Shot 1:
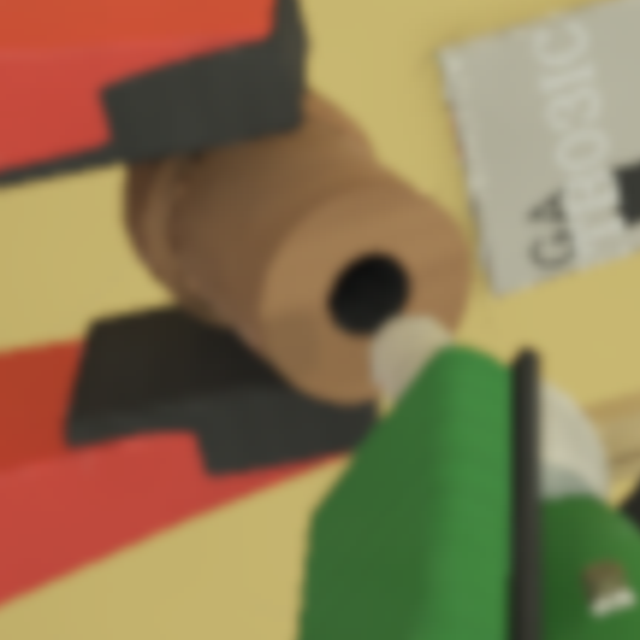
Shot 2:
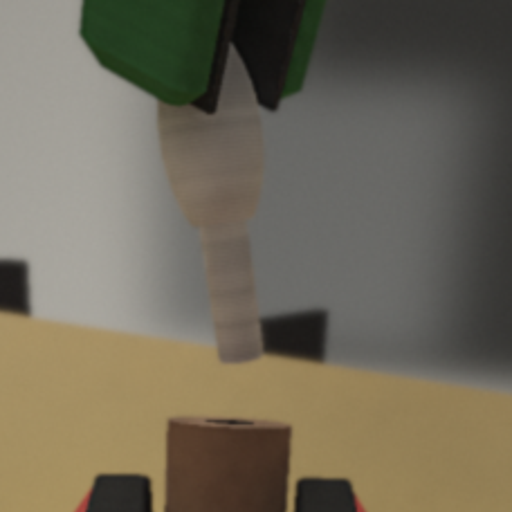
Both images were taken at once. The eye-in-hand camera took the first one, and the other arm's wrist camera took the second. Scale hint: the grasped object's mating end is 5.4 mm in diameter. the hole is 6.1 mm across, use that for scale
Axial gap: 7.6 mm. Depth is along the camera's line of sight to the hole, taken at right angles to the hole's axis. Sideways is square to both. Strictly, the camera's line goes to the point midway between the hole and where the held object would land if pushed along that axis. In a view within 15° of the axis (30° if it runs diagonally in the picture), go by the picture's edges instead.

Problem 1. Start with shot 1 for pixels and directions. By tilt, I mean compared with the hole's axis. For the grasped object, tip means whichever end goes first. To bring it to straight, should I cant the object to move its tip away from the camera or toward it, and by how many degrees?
Tip toward the camera, 15°

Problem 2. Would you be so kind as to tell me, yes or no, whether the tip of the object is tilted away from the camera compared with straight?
Yes

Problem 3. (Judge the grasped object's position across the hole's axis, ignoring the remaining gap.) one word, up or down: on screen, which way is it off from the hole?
down

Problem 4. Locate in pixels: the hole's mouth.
(369, 294)

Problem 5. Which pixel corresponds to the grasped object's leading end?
(411, 355)

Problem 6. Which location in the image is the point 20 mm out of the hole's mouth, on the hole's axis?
(512, 413)

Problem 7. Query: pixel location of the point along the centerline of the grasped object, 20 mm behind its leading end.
(483, 453)

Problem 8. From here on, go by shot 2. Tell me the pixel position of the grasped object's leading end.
(241, 358)

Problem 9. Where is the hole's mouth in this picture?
(229, 421)

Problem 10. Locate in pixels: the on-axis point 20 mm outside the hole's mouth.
(237, 249)

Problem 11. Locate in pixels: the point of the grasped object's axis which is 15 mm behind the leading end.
(222, 224)

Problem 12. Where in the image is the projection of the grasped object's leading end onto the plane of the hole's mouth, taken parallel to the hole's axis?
(238, 422)

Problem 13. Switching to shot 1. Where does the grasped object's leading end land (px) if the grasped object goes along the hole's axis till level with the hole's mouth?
(360, 313)

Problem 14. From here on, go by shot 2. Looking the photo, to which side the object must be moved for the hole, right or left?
Left
